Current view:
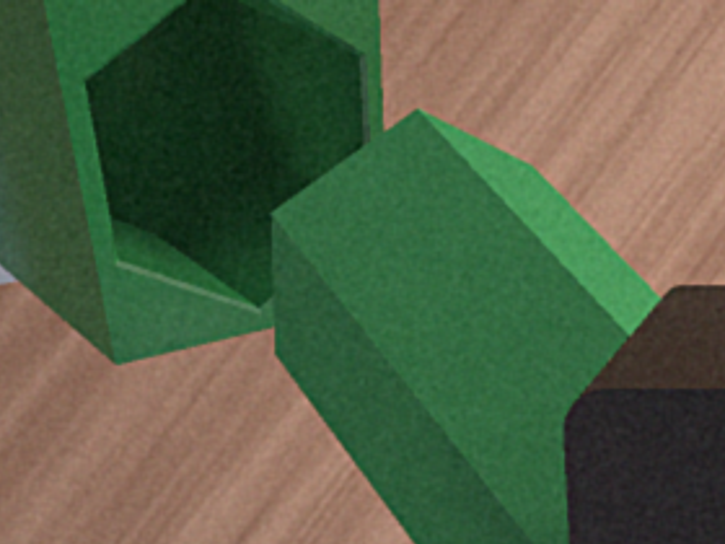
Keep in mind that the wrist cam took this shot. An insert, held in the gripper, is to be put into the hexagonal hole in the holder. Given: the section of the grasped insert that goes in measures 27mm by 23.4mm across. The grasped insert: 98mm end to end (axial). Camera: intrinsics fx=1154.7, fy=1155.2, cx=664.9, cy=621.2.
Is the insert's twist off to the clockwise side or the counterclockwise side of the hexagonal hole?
counterclockwise
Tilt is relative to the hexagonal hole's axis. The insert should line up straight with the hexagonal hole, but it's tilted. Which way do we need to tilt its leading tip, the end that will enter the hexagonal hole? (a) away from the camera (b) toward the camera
a
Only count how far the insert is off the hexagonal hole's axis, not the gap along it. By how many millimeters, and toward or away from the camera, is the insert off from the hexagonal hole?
7.8 mm away from the camera.
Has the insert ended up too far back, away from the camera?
Yes
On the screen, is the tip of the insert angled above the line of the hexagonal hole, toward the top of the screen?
Yes
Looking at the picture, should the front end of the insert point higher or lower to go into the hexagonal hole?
lower
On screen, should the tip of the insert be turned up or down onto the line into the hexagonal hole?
down
